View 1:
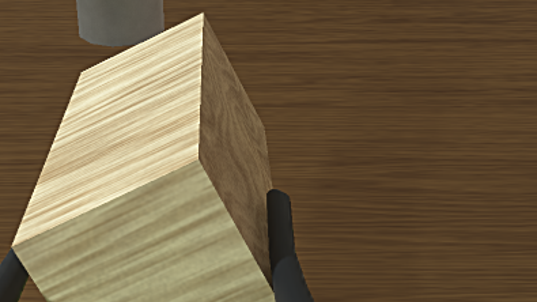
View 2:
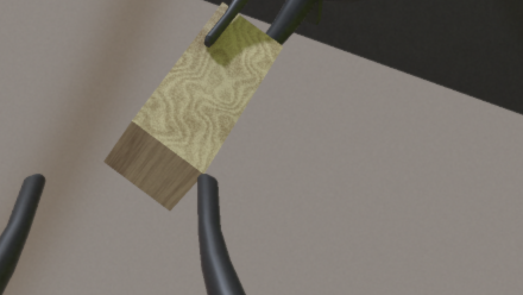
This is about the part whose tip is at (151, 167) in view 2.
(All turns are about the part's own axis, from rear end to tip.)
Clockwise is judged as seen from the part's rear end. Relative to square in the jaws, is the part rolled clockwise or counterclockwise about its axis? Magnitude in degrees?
Counterclockwise, 26°
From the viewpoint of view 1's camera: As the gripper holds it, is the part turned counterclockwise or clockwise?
Counterclockwise
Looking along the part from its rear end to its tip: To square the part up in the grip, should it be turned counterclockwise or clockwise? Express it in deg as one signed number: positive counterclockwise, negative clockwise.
-26
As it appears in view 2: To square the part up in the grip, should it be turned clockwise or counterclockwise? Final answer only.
Counterclockwise
